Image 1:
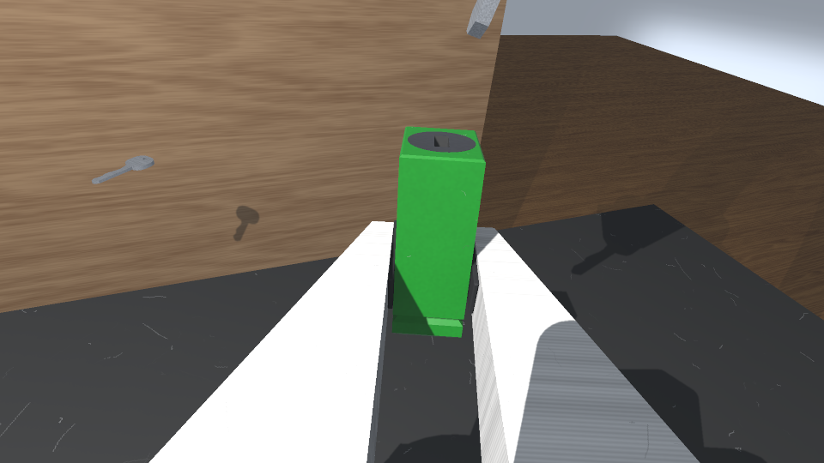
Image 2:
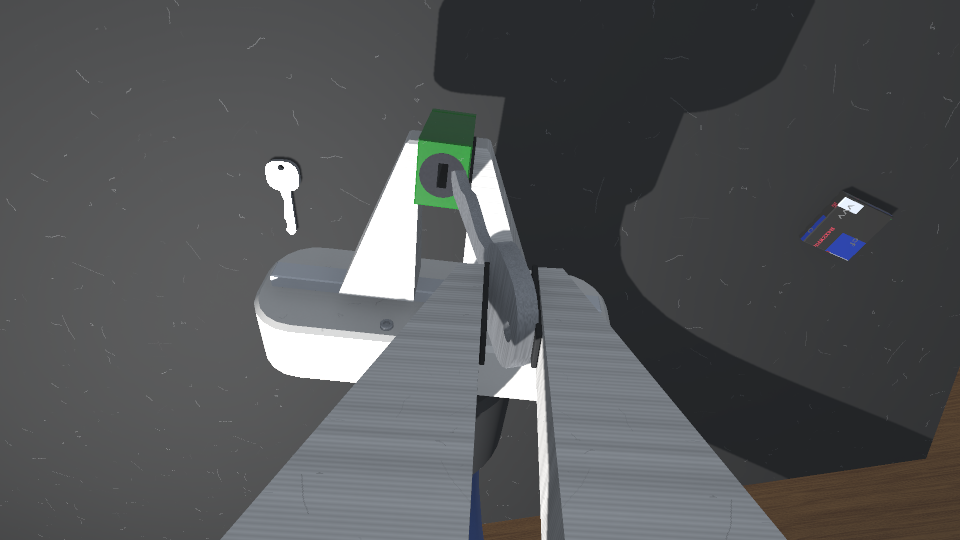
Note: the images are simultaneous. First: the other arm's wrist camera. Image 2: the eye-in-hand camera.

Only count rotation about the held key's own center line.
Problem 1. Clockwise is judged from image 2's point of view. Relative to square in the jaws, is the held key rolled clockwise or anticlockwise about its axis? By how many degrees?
4° clockwise

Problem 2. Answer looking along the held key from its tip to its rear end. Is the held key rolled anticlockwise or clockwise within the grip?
anticlockwise
